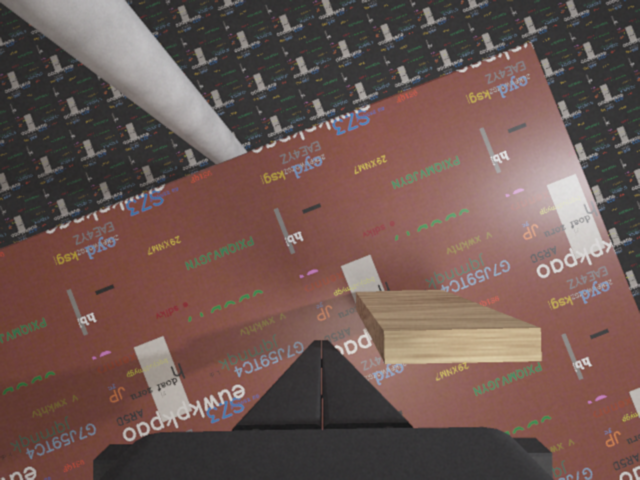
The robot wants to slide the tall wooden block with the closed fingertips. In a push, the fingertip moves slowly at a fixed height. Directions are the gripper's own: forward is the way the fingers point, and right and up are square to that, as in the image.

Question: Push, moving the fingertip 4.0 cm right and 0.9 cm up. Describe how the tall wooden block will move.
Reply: It slides along with almost no turn.

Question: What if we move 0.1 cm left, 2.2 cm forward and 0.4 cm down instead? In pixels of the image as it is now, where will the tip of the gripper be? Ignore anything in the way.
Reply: (319, 341)

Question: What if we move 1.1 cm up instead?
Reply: (321, 331)

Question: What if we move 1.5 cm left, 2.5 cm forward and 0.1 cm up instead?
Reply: (298, 333)
